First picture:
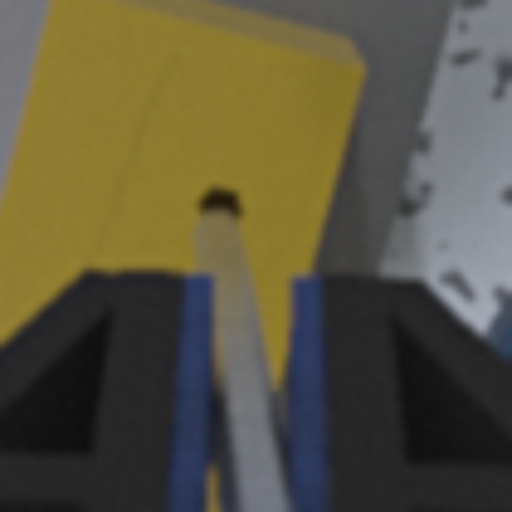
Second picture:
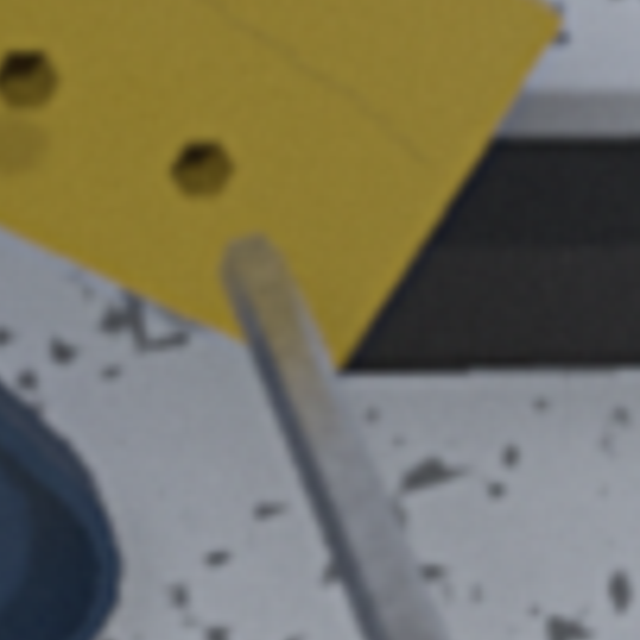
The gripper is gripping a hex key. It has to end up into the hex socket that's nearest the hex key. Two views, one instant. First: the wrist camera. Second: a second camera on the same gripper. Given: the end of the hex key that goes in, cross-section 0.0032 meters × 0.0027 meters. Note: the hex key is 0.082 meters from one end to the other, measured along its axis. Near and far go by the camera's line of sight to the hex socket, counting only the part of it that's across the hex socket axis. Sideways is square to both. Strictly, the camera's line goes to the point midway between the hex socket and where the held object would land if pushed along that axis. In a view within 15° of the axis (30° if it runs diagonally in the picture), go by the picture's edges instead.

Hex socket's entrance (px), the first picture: (220, 208)
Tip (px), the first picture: (216, 231)
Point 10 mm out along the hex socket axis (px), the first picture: (217, 231)
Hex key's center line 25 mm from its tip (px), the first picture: (228, 311)
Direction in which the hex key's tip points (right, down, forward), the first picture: [-0.03, -0.21, 0.98]
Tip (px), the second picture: (249, 260)
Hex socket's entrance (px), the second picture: (202, 170)
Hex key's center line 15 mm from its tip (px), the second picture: (319, 428)
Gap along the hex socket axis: 10.2 mm
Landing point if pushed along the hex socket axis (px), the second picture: (202, 169)
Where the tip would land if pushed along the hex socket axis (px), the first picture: (220, 208)
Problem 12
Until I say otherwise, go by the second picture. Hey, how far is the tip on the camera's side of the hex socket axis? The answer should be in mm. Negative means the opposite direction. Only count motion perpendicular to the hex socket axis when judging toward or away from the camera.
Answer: 0.0
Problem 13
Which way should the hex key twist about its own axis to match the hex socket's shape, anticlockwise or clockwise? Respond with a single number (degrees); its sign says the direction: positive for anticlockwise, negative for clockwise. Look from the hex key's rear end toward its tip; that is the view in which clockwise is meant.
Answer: -14
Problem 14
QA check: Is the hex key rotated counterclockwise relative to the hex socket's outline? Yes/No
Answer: Yes
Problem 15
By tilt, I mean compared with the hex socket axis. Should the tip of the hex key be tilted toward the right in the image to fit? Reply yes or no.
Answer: no
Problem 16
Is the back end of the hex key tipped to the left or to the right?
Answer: left
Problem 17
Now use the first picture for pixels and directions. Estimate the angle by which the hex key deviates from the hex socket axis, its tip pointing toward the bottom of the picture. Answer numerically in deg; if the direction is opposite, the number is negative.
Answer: -1
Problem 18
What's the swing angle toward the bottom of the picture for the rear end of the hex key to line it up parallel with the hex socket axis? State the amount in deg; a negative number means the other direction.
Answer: -1
